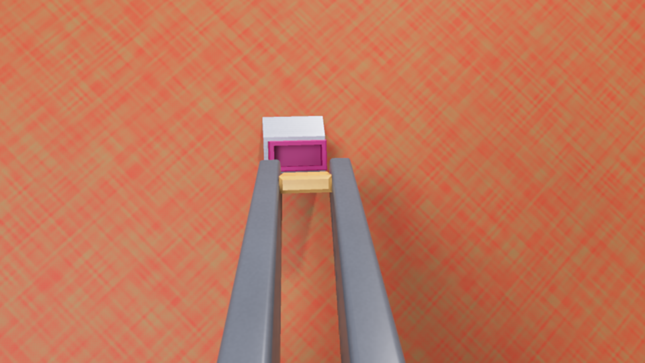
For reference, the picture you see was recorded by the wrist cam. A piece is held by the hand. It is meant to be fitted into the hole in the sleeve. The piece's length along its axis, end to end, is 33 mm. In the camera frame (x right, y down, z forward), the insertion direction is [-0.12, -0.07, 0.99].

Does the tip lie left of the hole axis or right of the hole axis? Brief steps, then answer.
Tip at (305, 179), hole at (298, 155)
Gap along the axis ≈ 15.2 mm
Pushed straight in, it lands at (301, 176)
Its miss has a component of 3.2 px right
Scale that way ≈ 2.84 px/mm
Offset = 3.2 / 2.84 = 1.1 mm
Answer: Right

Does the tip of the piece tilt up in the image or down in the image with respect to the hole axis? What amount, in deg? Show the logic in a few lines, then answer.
Tip at (305, 179)
30 mm back along its center line: (305, 183)
If it were straight, that would be at (315, 186)
The difference has a component of 2.8 px up in the image
At about 3.7 px/mm, that's 2.8 / 3.7 = 0.8 mm
Its rear end leans asin(0.8 / 30) = 2° that way, so its tip points down in the image
Answer: Down, 2°

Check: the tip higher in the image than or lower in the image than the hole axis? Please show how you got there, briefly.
Tip at (305, 179), hole at (298, 155)
Gap along the axis ≈ 15.2 mm
Pushed straight in, it lands at (301, 176)
Its miss has a component of 20.6 px down in the image
Scale that way ≈ 2.84 px/mm
Offset = 20.6 / 2.84 = 7.3 mm
Answer: Lower
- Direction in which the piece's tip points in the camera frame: [-0.03, -0.05, 1.00]
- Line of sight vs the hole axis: 5°
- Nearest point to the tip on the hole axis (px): (302, 156)
